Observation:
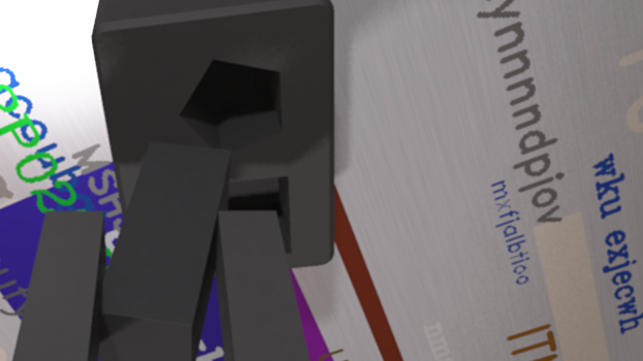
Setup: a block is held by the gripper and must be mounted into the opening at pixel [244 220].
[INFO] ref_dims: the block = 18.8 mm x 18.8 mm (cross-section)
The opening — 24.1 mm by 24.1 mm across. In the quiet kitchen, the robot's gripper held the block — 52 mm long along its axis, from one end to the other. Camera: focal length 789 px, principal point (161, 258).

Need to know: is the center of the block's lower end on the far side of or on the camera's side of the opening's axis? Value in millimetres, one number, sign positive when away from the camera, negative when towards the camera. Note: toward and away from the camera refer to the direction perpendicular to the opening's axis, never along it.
-21.4
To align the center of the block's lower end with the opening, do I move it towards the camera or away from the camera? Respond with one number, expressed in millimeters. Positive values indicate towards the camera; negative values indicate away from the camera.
-21.4
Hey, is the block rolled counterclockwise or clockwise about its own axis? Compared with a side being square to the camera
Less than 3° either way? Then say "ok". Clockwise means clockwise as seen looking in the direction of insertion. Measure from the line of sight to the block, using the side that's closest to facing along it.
counterclockwise
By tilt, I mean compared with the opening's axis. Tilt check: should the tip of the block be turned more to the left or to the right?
left
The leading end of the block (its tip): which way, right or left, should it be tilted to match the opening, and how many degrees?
Left, 13°
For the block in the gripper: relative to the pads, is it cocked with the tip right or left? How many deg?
right, 11°
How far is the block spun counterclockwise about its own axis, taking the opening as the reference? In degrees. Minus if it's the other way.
-7
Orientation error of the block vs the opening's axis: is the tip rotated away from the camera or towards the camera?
towards
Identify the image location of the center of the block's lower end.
(190, 176)
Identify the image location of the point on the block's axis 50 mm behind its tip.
(145, 342)
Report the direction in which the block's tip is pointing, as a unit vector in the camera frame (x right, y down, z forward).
[0.20, -0.72, 0.67]
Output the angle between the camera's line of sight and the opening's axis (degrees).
33°
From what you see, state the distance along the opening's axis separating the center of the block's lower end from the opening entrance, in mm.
11.1 mm
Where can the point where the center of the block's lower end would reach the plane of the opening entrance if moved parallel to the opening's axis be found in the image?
(188, 154)
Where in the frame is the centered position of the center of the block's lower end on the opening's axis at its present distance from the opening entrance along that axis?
(247, 244)
